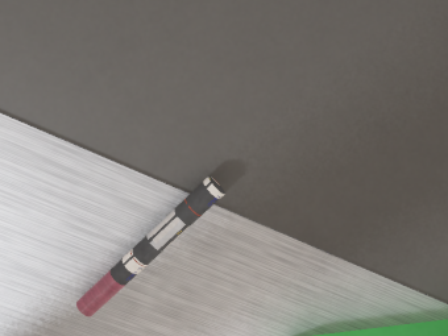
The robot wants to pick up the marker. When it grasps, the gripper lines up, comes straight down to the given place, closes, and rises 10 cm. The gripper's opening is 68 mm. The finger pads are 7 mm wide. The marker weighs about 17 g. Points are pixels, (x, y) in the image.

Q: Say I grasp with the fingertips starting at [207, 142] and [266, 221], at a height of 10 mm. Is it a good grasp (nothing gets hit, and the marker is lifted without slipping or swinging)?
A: No.
